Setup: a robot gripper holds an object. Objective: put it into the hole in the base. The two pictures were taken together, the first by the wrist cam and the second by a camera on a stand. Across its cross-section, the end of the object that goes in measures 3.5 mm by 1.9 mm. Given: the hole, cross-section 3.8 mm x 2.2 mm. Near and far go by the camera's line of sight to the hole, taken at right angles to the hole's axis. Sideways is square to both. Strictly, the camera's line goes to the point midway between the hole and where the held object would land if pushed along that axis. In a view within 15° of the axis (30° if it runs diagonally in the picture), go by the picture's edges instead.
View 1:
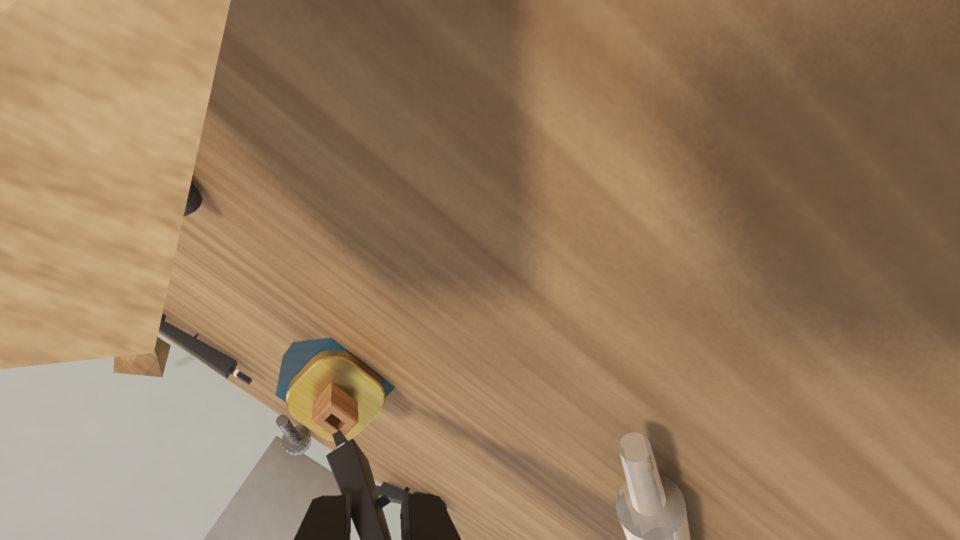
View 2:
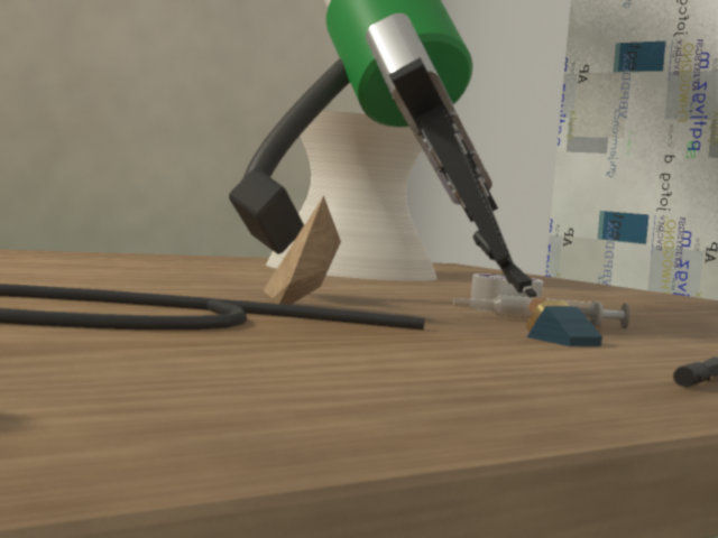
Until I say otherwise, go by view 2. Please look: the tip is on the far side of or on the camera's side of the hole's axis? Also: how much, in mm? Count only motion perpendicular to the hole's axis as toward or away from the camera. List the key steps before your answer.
View 2: tip at (533, 295), hole at (536, 302)
View 1: tip at (340, 437), hole at (335, 422)
Let g be the gap along the axis, d the offset away from view 2's camera, and s the offset to the right in view 2
s ≈ 0.8 mm
In view 2 it looks 3.1 mm out along the axis: 0.83 g - 0.55 d = 3.1
In view 1 it looks 1.0 mm across the axis (right is positive): 0.99 d - 0.12 s = 1.0
Solving: g = 4.5 mm, d = 1.1 mm
Final answer: far side, 1.1 mm
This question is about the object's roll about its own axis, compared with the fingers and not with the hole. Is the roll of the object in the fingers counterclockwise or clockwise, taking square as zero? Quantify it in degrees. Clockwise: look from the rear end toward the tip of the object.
counterclockwise, 32°
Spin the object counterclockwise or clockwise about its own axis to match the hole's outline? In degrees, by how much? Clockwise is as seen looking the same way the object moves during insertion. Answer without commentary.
counterclockwise, 19°
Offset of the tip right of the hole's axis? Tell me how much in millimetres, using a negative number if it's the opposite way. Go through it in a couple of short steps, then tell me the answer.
Tip at (533, 295), hole at (536, 302)
Gap along the axis ≈ 4.4 mm
Pushed straight in, it lands at (538, 302)
Its miss has a component of 1.8 px right
Scale that way ≈ 2.2 px/mm
Offset = 1.8 / 2.2 = 0.8 mm
Final answer: 0.8
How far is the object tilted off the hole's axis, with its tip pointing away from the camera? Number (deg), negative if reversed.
-10
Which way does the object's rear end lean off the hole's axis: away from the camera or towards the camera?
away
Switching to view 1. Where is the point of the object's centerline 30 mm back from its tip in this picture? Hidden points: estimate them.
(373, 531)
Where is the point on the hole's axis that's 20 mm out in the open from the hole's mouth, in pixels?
(334, 479)
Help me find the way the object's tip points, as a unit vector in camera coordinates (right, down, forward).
[-0.37, -0.30, 0.88]
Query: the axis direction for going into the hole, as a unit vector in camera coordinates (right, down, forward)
[-0.19, -0.31, 0.93]
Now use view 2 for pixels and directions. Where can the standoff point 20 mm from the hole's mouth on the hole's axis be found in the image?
(513, 274)
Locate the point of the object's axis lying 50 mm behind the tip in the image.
(484, 241)
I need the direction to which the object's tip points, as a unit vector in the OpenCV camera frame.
[0.37, 0.51, -0.77]
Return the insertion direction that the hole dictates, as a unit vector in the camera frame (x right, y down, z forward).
[0.43, 0.63, -0.64]
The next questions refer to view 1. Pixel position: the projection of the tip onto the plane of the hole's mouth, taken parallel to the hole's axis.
(340, 426)
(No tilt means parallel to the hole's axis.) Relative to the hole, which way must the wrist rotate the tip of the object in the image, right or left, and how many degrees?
Right, 10 degrees
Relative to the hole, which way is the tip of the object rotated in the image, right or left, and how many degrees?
Left, 10 degrees
